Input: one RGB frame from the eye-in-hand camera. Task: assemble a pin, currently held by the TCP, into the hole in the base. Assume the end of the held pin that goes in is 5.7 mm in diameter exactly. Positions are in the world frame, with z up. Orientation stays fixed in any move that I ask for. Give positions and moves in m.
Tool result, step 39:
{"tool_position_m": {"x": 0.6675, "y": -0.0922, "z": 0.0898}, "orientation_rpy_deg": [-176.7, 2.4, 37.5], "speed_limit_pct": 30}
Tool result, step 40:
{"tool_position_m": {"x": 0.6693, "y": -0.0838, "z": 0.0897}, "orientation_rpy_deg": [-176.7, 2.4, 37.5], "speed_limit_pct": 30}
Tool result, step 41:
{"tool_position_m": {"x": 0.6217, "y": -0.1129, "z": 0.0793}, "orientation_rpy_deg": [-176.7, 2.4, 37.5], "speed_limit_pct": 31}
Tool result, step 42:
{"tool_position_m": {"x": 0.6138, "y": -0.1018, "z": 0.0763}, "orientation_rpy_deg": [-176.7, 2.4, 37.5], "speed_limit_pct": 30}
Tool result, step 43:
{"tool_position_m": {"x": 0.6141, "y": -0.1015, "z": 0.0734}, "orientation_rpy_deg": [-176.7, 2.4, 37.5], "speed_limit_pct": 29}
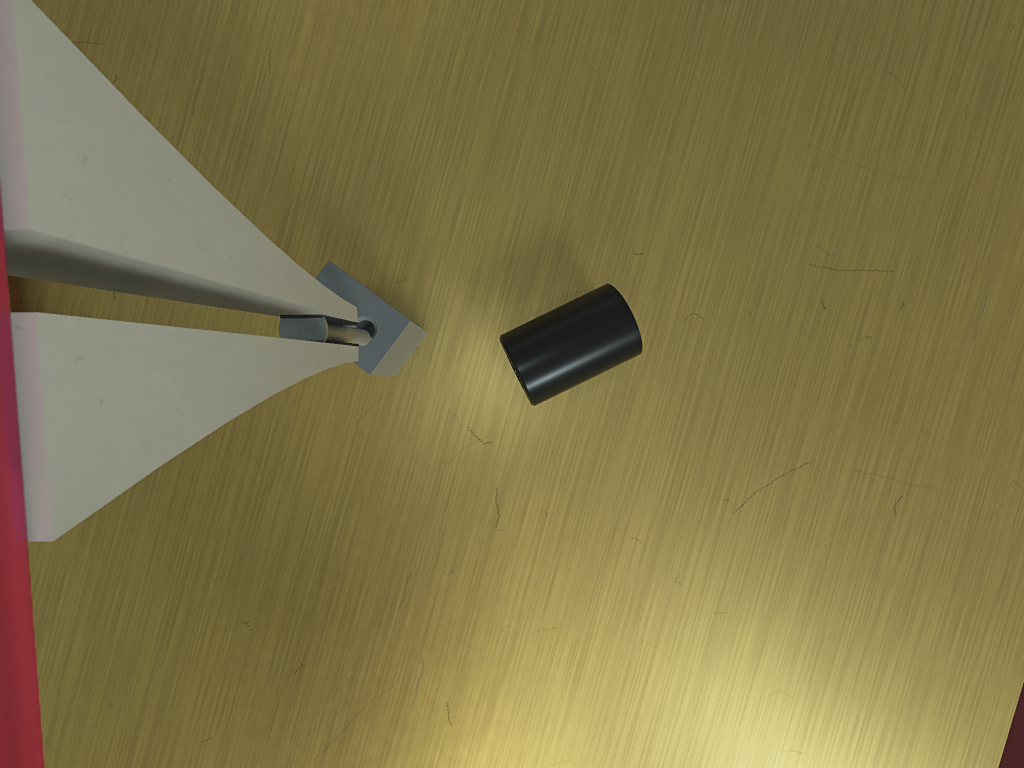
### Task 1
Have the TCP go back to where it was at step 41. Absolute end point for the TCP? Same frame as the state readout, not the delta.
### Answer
{"x": 0.6217, "y": -0.1129, "z": 0.0793}
